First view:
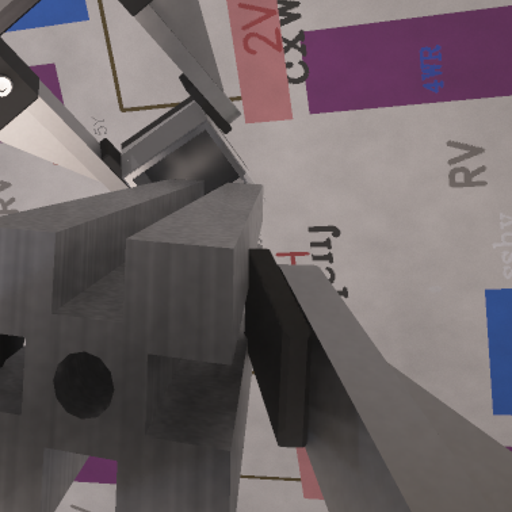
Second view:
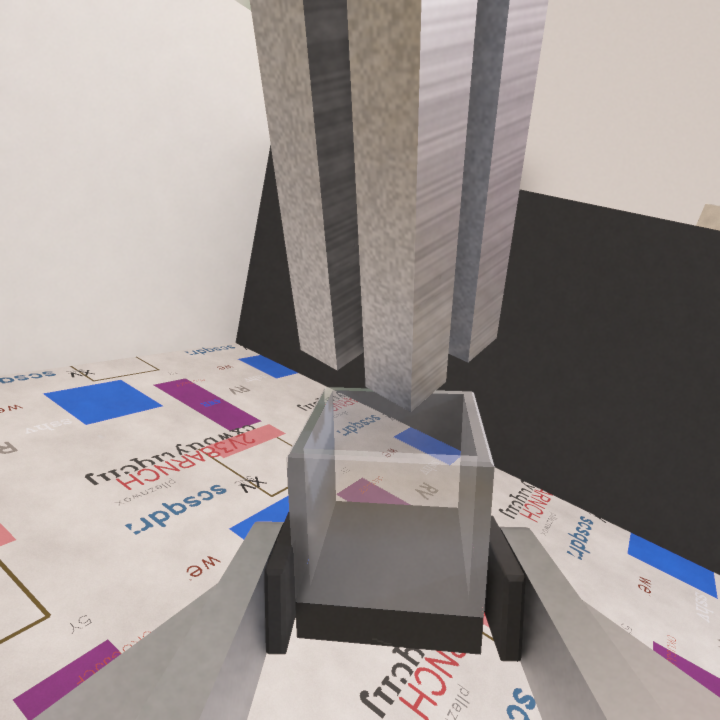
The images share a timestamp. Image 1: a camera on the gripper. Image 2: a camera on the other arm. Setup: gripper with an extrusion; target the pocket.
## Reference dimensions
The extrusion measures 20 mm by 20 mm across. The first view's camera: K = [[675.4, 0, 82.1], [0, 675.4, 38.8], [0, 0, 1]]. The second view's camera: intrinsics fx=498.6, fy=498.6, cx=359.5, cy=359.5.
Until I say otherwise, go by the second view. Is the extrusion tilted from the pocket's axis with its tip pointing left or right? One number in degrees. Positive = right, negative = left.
0
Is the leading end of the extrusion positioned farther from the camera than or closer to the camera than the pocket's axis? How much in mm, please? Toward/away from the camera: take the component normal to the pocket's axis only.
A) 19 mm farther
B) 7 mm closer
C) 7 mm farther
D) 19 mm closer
C
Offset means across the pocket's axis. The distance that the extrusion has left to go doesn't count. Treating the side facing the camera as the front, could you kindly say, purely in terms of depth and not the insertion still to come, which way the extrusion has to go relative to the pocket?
Toward the front
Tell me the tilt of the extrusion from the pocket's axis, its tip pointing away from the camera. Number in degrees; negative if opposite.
22
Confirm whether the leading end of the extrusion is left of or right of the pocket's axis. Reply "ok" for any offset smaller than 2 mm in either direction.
ok
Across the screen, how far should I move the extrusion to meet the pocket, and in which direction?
1 mm to the left
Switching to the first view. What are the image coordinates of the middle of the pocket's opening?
(194, 189)
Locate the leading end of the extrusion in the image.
(215, 228)
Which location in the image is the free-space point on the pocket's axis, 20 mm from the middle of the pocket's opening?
(205, 225)
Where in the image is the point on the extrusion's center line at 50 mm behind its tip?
(185, 263)
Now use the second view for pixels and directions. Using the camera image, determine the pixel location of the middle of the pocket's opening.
(393, 417)
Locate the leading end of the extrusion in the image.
(398, 343)
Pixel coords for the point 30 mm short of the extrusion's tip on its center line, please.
(399, 117)
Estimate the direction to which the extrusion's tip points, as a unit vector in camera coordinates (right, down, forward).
[0.04, 0.79, 0.62]
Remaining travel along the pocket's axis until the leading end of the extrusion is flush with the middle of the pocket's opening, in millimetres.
9 mm
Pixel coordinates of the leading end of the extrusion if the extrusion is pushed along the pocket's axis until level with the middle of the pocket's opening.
(398, 400)
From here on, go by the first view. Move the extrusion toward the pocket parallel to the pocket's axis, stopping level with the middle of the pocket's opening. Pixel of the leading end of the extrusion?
(209, 212)
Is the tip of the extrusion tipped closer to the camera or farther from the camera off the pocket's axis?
Farther
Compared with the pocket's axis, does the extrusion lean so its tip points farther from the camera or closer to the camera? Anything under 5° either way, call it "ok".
Farther
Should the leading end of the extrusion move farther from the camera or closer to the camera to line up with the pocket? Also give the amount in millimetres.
Closer, 6 mm
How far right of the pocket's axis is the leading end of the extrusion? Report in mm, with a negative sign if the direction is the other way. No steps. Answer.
2
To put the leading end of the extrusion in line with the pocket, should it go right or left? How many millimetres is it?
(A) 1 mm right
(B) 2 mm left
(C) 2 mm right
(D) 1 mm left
B
